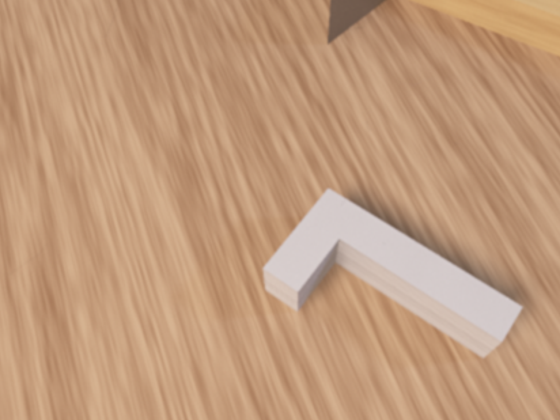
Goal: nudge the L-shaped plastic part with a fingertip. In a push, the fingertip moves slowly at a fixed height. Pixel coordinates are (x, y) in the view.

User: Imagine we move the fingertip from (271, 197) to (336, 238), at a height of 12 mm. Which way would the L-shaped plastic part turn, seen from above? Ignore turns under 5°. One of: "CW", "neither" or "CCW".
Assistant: neither
